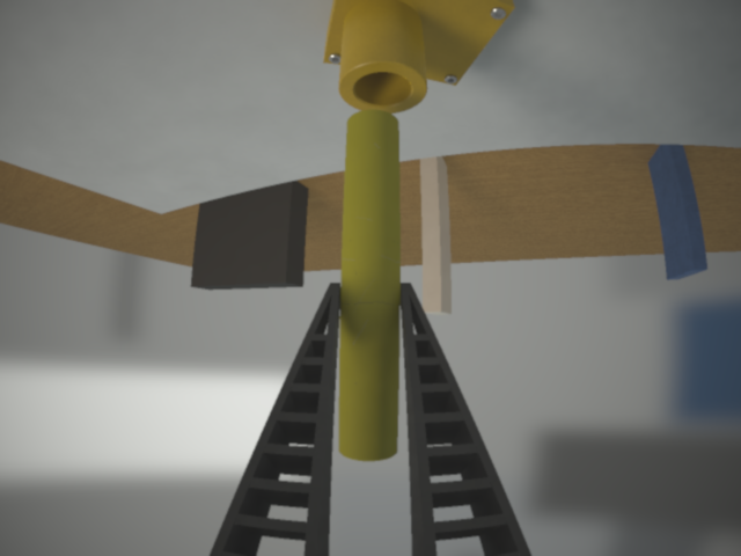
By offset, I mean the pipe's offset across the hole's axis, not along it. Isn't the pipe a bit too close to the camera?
No
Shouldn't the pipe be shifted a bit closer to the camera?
Yes
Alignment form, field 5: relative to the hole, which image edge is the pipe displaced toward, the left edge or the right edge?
Left edge
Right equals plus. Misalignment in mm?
-4 mm
